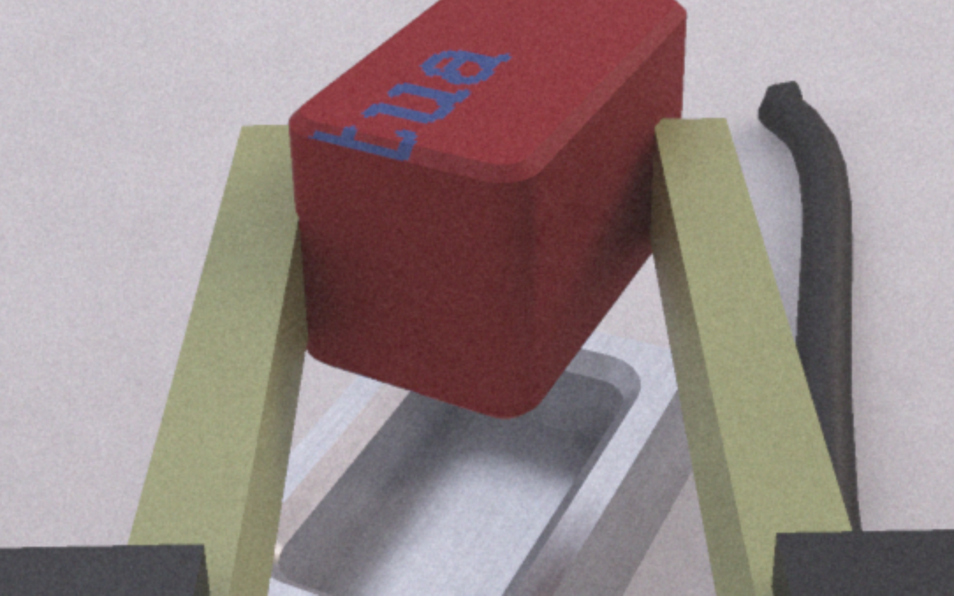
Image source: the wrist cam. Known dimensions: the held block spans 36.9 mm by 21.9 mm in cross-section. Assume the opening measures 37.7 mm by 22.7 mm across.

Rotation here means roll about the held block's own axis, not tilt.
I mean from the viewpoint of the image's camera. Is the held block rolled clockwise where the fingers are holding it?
yes
